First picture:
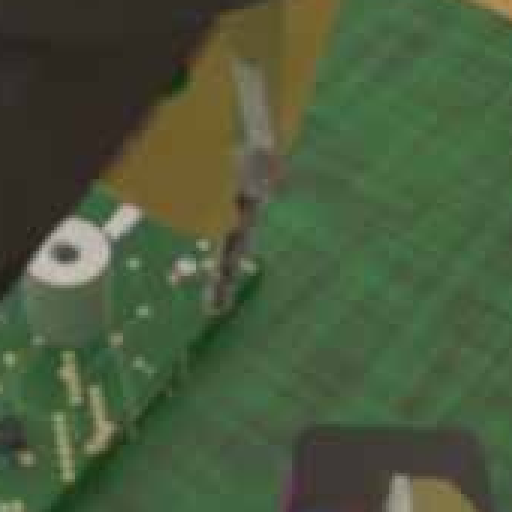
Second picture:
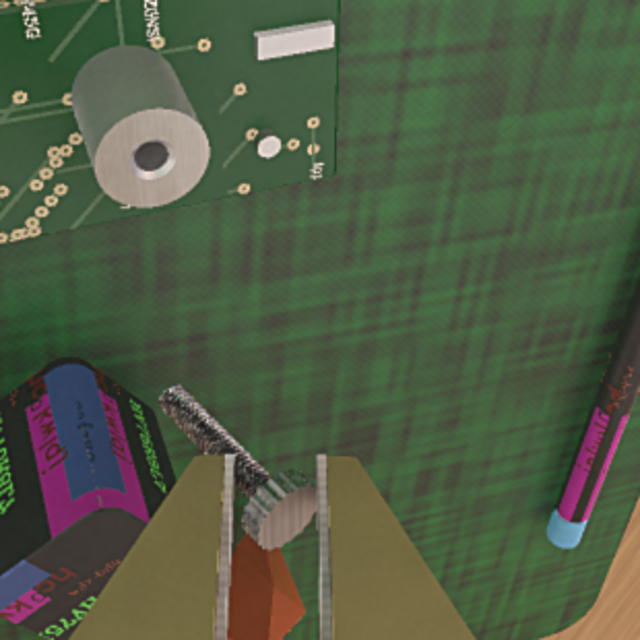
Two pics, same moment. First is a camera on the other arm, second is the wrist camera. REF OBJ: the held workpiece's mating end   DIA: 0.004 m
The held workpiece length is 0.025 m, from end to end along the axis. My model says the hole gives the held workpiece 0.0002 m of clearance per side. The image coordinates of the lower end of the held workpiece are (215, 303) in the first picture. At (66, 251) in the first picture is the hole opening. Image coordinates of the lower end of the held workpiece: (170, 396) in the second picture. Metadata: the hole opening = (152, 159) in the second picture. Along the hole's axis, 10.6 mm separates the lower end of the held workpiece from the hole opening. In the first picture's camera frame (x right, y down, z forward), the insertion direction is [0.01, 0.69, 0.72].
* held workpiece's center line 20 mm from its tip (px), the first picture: (249, 189)
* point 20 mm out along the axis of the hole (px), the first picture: (63, 164)
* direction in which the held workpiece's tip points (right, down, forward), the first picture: [-0.21, 0.85, 0.49]
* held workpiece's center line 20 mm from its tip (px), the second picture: (265, 493)
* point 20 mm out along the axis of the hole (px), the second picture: (195, 260)
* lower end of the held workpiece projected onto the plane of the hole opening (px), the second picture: (152, 342)
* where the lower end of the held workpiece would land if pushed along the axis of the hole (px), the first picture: (211, 348)
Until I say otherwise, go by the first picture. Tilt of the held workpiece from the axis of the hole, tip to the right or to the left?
left
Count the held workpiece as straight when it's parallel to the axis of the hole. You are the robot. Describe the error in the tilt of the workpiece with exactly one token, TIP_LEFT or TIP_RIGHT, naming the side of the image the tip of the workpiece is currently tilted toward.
TIP_LEFT
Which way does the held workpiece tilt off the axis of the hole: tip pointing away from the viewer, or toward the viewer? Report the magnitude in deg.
toward, 17°
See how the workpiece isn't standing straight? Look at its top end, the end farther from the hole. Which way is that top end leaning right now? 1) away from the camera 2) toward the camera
1
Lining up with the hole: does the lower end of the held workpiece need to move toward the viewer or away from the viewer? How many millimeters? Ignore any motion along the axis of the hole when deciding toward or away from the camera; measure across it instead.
away, 19.2 mm
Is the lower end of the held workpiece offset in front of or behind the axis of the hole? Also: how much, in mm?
in front, 19.2 mm
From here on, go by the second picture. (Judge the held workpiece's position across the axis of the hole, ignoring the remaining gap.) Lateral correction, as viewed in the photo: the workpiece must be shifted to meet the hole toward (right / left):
Right
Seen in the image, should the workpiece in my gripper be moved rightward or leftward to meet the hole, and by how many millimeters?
Rightward, 8.3 mm
